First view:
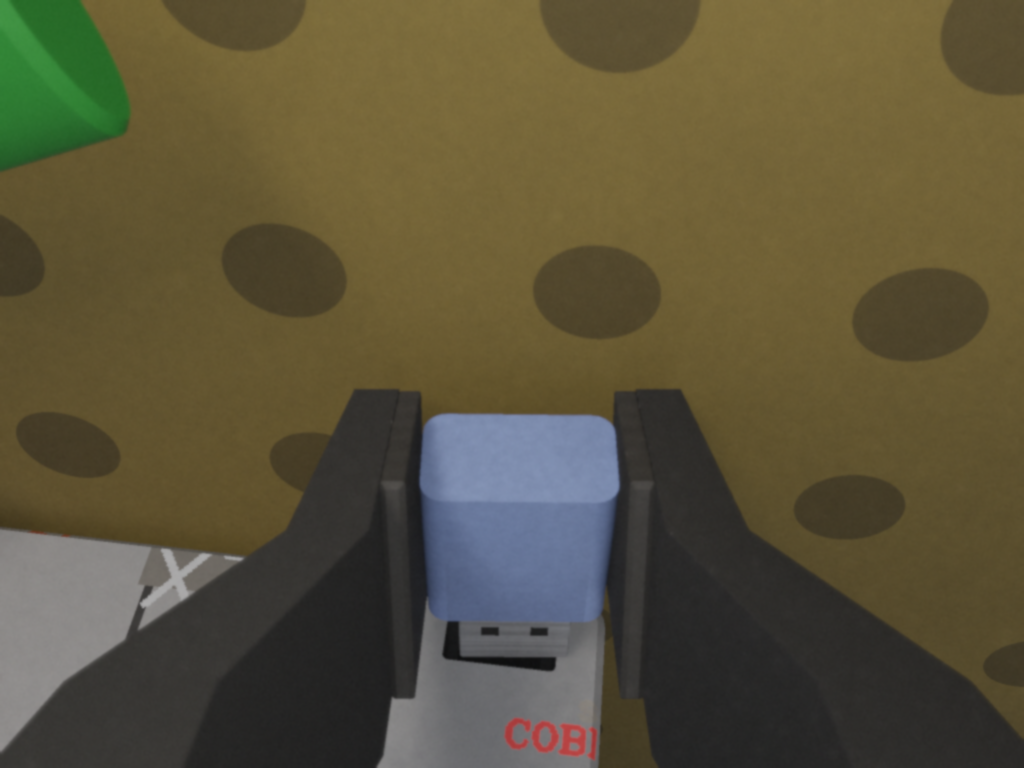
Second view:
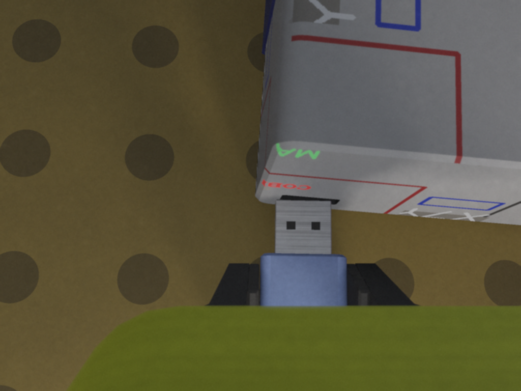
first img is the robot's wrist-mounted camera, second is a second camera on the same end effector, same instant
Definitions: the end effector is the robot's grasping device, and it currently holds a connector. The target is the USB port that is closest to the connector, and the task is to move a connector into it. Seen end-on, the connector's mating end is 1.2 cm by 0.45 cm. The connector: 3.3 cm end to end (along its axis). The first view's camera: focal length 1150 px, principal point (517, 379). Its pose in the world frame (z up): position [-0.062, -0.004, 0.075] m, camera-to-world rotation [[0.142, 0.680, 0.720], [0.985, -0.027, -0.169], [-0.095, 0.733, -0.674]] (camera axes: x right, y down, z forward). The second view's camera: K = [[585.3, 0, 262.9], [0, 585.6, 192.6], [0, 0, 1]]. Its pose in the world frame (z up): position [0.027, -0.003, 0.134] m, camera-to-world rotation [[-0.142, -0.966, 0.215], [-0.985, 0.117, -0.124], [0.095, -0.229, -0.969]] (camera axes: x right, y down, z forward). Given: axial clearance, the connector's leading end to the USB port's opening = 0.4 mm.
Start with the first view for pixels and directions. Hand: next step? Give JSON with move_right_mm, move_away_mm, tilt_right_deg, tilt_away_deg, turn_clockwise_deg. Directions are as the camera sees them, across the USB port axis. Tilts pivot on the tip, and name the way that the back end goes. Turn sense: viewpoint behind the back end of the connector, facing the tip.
{"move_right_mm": -1.4, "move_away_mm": -0.5, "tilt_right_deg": 3, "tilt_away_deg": 0, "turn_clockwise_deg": 6}
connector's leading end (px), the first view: (513, 639)
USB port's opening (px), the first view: (500, 644)
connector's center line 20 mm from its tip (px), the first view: (517, 537)
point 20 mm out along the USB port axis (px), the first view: (511, 544)
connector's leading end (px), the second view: (302, 201)
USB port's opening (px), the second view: (309, 199)
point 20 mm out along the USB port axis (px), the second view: (305, 292)
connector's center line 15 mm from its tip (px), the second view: (302, 270)
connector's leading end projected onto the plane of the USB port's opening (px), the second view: (302, 199)
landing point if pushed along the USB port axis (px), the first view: (513, 641)
